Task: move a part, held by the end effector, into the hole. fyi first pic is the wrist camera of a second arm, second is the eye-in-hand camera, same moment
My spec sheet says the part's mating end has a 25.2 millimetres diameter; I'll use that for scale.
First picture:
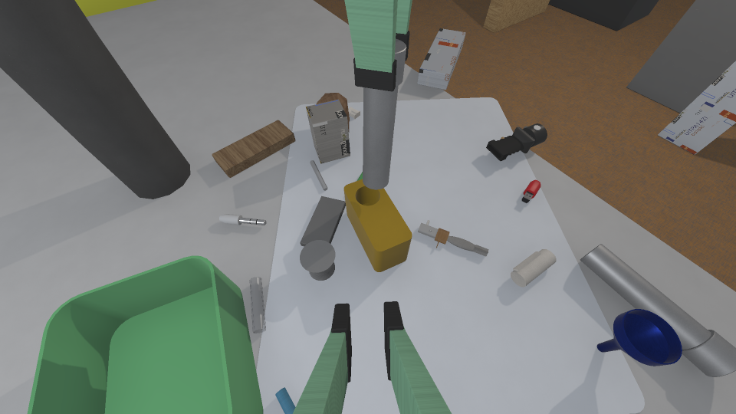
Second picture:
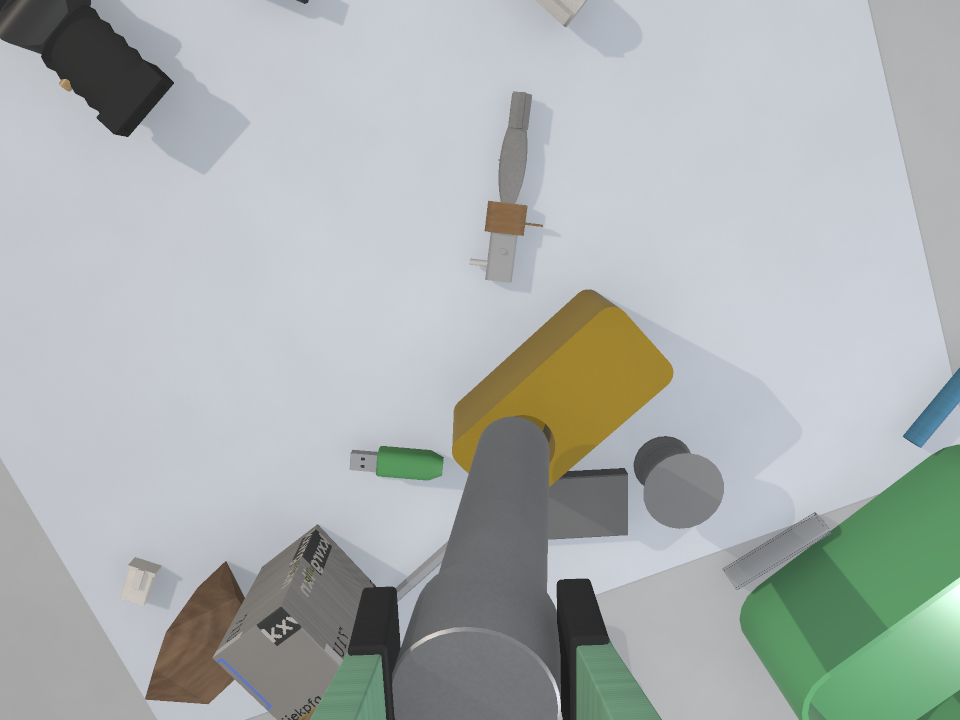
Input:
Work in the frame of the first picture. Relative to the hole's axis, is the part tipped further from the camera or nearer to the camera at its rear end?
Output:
further

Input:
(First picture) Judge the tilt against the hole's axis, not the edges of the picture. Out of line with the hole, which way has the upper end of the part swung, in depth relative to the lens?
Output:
Away from the lens

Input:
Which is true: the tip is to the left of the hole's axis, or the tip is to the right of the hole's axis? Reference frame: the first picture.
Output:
right

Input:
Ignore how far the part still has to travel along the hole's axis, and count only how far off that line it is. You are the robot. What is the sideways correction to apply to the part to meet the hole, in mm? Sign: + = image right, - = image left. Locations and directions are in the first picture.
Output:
-8 mm

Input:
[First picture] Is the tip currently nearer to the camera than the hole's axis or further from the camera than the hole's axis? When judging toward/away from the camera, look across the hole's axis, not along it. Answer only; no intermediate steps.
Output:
further

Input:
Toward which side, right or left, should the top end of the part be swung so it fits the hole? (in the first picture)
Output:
left
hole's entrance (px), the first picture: (367, 195)
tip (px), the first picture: (375, 180)
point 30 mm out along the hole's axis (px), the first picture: (367, 176)
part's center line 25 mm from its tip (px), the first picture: (376, 160)
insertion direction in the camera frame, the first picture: [0.01, 0.57, 0.82]
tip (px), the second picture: (513, 450)
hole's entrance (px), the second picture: (521, 446)
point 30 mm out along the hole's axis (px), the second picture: (529, 478)
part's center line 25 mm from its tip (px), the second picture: (508, 480)
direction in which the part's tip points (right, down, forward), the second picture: [0.11, -0.24, 0.96]
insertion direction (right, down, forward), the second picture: [-0.02, -0.23, 0.97]
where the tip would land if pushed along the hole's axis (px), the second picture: (509, 430)
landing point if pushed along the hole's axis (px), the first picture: (375, 193)
